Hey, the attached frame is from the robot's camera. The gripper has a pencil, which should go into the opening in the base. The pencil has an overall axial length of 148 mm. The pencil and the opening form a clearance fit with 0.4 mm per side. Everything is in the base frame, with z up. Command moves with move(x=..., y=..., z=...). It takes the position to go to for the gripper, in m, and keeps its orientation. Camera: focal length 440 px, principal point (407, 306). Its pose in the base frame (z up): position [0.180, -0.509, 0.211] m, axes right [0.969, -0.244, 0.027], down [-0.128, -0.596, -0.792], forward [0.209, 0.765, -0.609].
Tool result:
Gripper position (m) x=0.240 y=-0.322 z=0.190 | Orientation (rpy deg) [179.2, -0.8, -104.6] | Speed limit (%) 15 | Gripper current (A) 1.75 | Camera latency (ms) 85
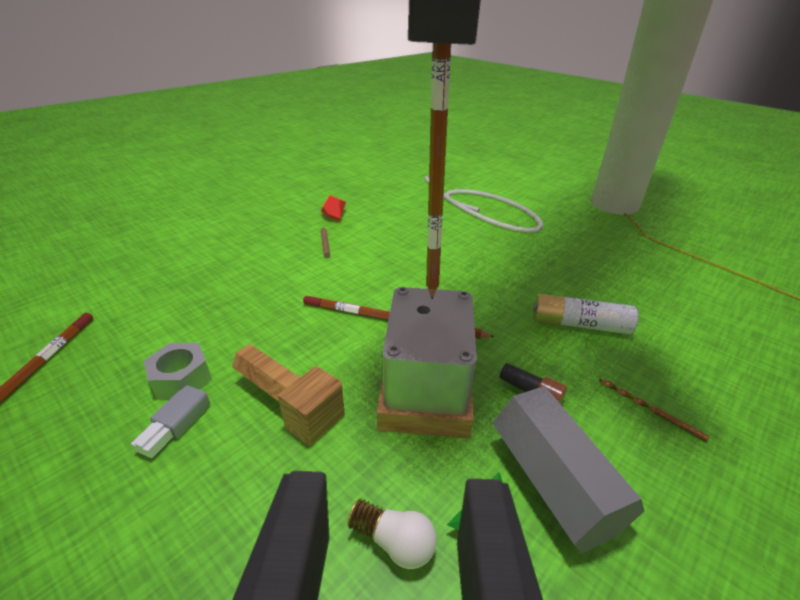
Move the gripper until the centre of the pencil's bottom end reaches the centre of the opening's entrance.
move(x=0.236, y=-0.321, z=0.182)

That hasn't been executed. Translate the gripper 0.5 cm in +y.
move(x=0.240, y=-0.317, z=0.190)
